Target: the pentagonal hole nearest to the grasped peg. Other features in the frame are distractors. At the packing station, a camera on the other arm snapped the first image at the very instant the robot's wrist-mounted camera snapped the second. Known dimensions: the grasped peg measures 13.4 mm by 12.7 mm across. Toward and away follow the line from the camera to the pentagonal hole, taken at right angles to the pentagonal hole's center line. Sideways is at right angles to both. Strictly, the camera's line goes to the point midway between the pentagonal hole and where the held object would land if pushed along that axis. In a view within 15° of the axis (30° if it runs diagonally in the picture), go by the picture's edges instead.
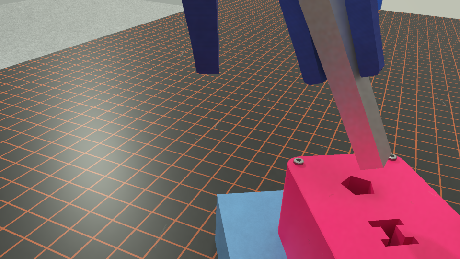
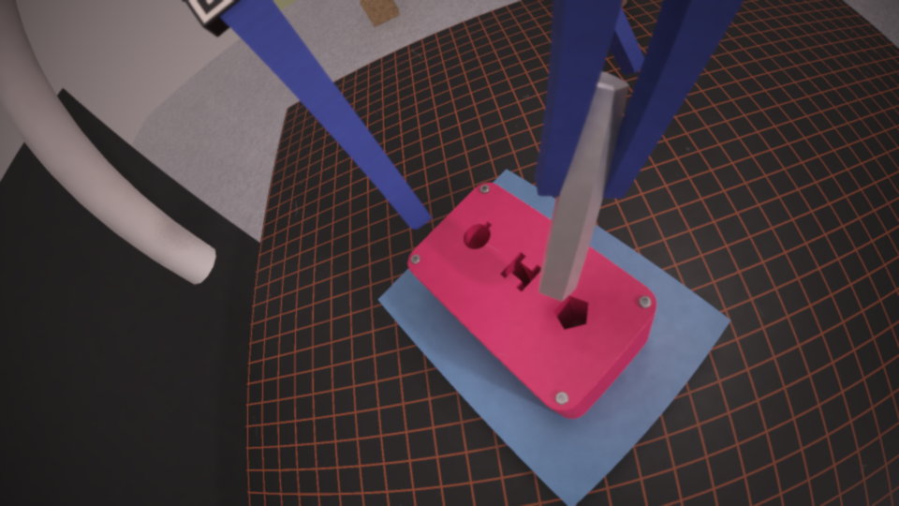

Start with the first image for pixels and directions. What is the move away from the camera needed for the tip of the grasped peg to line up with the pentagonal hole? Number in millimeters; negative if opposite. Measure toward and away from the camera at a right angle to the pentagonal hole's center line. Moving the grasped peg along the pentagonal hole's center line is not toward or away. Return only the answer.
4.6
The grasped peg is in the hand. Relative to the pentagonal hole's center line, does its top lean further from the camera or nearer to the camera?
Nearer
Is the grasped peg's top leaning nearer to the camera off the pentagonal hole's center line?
Yes
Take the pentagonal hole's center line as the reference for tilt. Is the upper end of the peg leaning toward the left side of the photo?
Yes
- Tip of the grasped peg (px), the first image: x=373, y=159
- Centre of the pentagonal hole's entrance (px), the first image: x=358, y=185
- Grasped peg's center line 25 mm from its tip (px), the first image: x=355, y=108
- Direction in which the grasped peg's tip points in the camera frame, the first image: [0.43, 0.76, 0.49]
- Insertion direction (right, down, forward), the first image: [-0.05, 0.88, 0.47]
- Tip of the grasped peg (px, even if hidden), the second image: x=555, y=287
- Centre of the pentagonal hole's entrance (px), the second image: x=572, y=312
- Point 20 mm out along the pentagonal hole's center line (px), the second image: x=565, y=292
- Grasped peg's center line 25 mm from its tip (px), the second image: x=570, y=230
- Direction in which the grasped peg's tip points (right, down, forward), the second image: [0.00, 0.74, 0.68]
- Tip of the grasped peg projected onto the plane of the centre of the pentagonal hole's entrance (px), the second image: x=561, y=303
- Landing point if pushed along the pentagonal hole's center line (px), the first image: x=364, y=193
